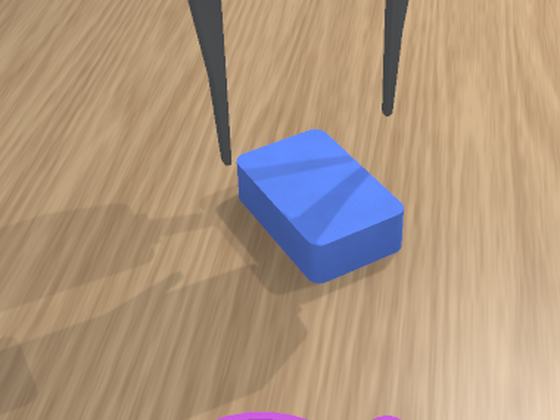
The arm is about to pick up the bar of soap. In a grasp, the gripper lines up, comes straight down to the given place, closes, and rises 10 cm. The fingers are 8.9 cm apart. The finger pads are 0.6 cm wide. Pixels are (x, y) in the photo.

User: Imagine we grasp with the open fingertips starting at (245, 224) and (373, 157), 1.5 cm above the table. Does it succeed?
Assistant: Yes
